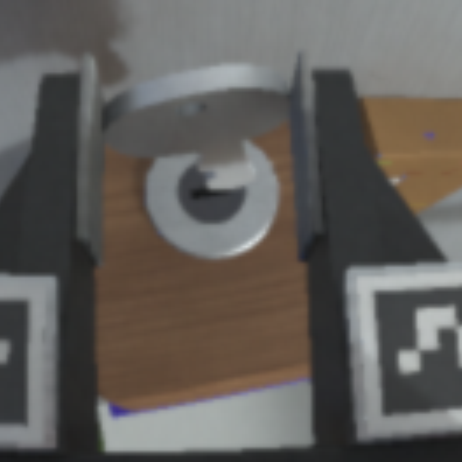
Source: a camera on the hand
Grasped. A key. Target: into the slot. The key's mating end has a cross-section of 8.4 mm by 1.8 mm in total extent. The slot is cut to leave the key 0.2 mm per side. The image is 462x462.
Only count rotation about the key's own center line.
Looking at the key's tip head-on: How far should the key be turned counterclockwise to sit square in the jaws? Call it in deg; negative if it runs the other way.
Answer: 9
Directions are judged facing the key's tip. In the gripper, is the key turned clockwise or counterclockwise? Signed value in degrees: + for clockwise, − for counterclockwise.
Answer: 9
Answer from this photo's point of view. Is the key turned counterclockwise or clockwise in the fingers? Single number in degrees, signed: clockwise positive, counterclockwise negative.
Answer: -9
